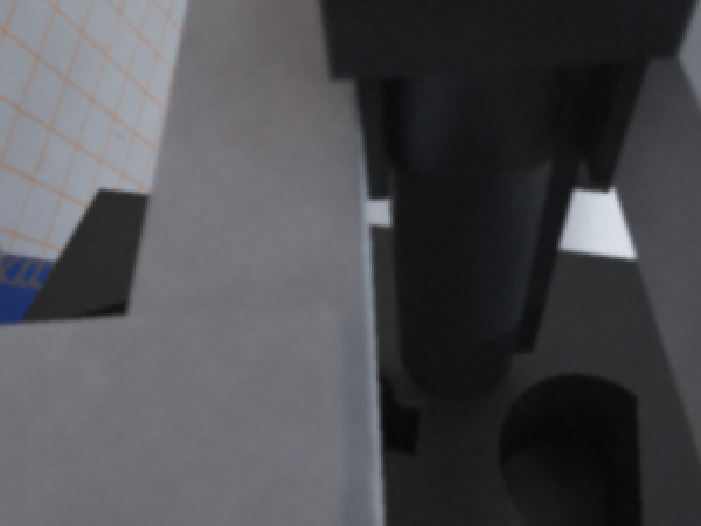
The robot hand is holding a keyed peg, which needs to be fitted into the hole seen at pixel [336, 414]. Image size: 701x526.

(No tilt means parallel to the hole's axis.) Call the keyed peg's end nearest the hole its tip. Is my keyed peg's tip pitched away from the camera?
Yes.
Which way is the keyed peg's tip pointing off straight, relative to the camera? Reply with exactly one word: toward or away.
away
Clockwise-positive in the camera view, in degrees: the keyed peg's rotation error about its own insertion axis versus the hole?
-14°
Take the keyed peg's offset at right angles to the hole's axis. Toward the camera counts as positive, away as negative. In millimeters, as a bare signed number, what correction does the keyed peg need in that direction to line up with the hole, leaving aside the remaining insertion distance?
6
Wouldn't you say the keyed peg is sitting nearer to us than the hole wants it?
No
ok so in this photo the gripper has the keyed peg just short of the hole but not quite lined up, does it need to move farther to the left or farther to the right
farther to the left
